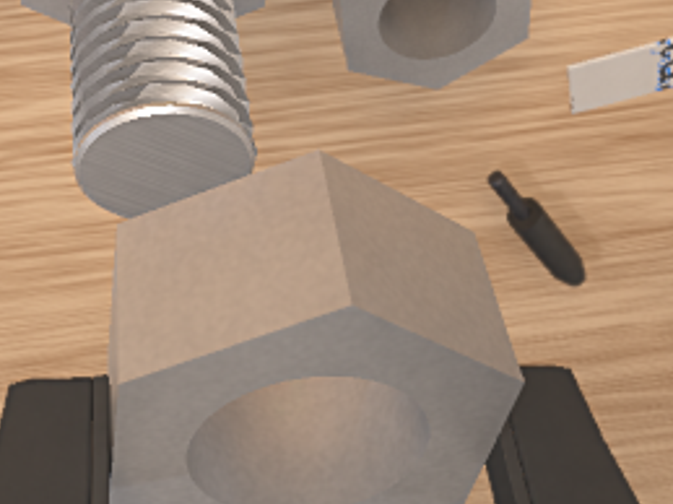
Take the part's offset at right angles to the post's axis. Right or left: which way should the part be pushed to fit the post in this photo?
It should be pushed to the left.
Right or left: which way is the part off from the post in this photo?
It's off to the right.
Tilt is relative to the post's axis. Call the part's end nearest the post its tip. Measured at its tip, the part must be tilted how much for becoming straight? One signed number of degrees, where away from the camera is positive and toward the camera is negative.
-8.0°
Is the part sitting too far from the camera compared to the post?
No
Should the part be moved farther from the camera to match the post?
Yes
